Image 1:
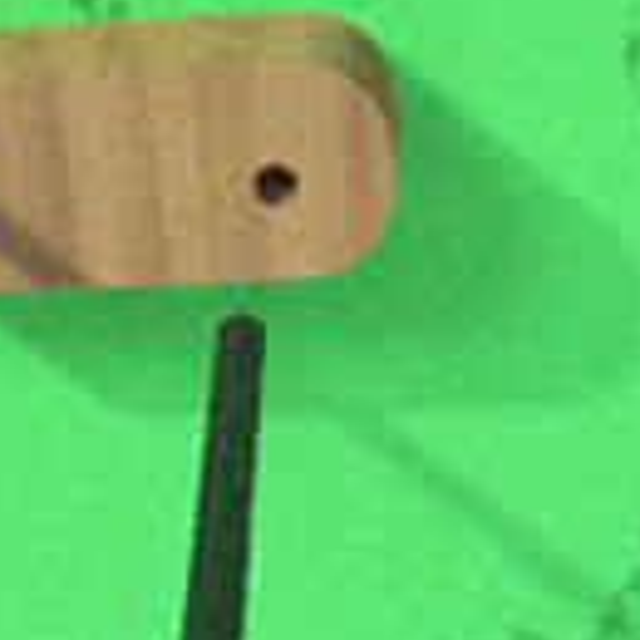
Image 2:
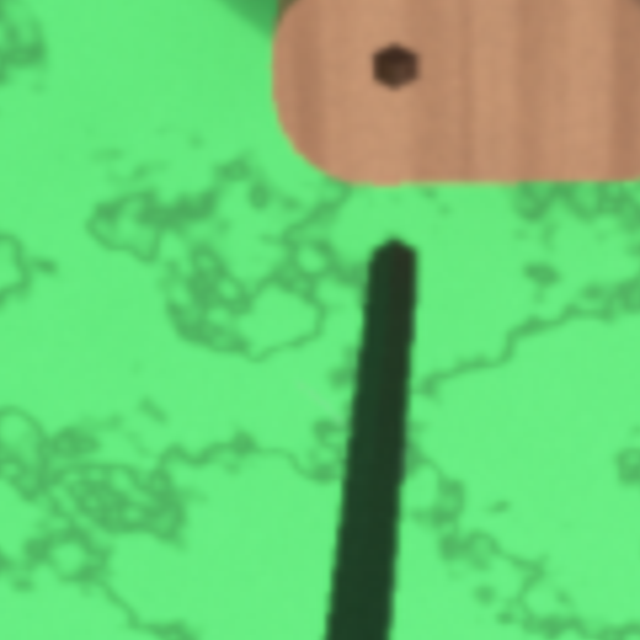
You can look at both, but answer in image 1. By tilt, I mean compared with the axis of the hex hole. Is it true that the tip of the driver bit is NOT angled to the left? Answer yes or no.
no

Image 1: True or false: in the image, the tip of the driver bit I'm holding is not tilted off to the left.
False

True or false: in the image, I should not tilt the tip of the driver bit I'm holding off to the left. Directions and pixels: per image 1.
True

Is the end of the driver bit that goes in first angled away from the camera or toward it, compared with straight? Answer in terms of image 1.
toward

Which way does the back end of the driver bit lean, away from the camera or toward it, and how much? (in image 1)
Away from the camera, 3 degrees.
